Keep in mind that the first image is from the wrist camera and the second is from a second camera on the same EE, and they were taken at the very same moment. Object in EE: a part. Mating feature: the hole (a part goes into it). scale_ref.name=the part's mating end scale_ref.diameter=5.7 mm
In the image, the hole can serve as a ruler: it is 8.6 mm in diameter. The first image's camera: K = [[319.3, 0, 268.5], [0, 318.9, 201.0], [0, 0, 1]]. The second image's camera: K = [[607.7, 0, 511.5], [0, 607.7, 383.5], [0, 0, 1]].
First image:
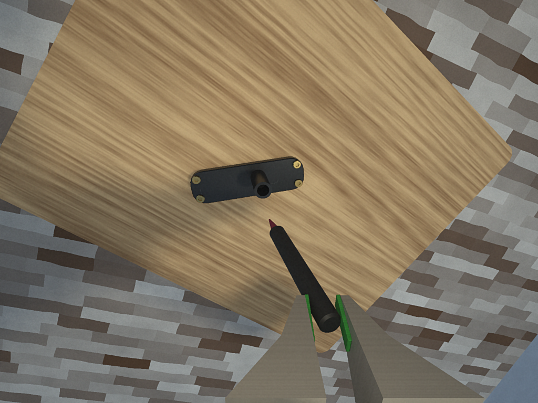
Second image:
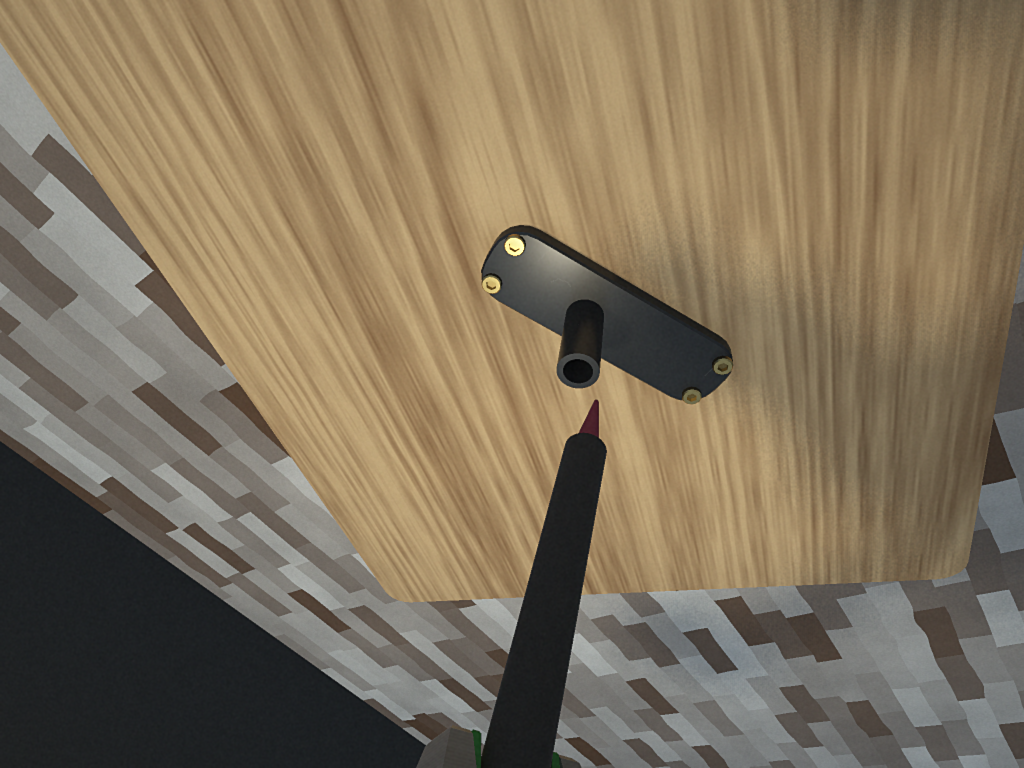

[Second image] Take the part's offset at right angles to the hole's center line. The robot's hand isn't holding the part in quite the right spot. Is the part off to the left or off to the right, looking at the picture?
It's off to the right.
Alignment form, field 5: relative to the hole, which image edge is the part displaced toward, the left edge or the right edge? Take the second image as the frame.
Right edge
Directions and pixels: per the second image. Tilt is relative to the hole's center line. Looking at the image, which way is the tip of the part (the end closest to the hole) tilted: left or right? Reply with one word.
right
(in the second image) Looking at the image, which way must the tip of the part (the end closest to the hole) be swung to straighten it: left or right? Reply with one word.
left
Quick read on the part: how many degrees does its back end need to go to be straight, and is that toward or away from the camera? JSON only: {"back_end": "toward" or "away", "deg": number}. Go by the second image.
{"back_end": "away", "deg": 3}
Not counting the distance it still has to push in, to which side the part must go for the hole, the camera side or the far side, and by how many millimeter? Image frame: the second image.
To the far side, 10 mm.
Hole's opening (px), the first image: (263, 190)
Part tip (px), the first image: (269, 219)
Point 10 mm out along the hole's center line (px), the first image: (265, 195)
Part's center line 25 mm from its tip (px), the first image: (280, 238)
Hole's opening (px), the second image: (577, 371)
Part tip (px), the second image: (596, 401)
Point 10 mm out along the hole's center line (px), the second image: (575, 393)
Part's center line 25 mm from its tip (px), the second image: (581, 469)
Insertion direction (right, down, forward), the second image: [0.16, -0.61, 0.78]
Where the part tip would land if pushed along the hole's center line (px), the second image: (600, 345)
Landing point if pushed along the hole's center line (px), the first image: (264, 205)
